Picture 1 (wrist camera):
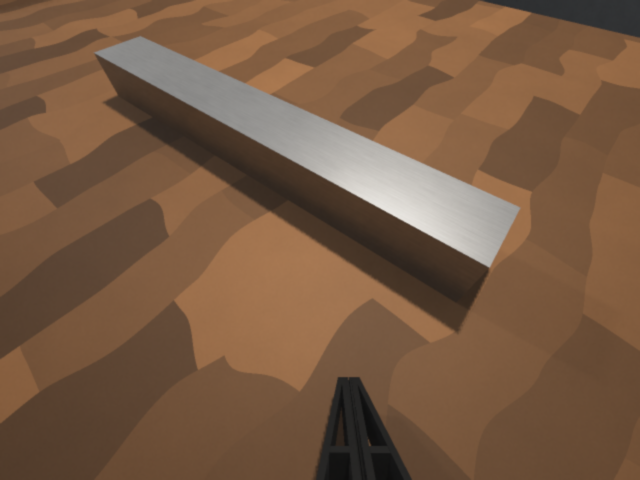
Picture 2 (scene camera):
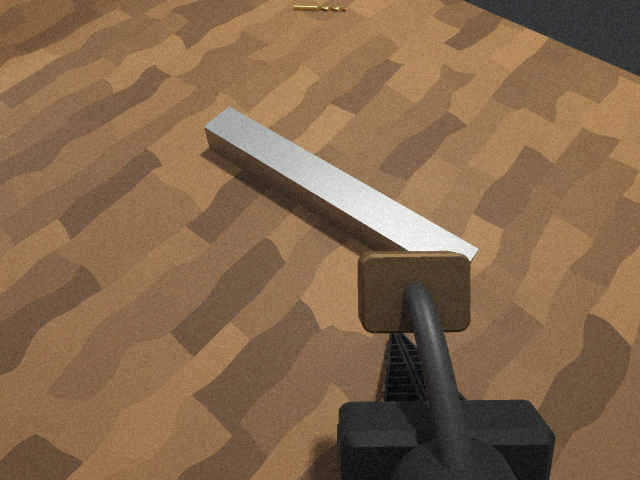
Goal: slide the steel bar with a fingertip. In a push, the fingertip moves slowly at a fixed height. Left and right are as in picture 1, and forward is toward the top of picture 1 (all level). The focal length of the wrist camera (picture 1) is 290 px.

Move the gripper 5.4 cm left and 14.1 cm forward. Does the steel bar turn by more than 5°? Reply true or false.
false
